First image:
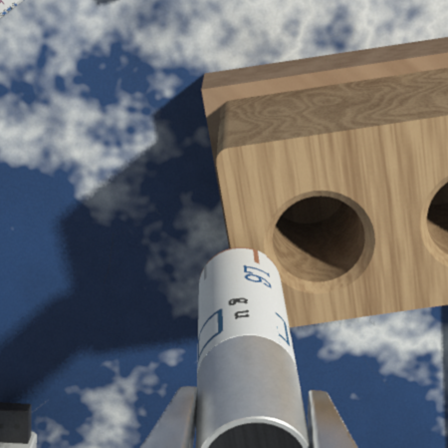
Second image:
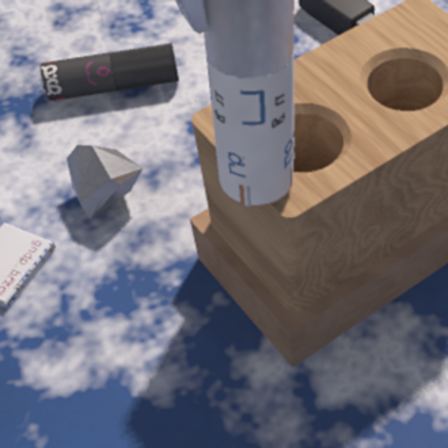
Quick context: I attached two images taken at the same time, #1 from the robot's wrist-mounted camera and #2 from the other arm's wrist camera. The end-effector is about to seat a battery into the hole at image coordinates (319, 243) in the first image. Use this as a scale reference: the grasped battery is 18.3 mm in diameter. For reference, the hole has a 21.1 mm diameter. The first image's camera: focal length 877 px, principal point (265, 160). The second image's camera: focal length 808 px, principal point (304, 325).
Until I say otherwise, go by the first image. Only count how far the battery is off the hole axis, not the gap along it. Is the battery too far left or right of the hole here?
left
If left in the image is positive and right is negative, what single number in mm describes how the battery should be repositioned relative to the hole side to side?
-18.8 mm
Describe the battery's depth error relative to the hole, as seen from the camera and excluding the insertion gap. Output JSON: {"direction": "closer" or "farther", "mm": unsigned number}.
{"direction": "farther", "mm": 6.9}
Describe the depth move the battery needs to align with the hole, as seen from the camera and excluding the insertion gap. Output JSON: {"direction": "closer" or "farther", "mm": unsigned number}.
{"direction": "closer", "mm": 6.9}
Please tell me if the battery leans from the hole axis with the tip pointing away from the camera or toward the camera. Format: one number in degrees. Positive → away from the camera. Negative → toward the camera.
-0.4
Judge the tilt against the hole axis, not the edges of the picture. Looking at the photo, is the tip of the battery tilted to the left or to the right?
To the left.
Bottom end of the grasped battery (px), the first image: (239, 284)
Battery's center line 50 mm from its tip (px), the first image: (250, 412)
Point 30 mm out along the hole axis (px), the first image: (332, 304)
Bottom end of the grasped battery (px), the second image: (256, 179)
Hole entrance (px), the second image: (303, 137)
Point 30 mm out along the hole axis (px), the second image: (300, 43)
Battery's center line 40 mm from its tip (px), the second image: (249, 46)
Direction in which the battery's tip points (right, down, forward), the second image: [-0.01, 0.53, 0.85]
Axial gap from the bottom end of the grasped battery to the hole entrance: 2.4 mm
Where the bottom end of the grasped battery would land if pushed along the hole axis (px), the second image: (257, 185)
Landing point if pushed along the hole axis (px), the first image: (239, 279)
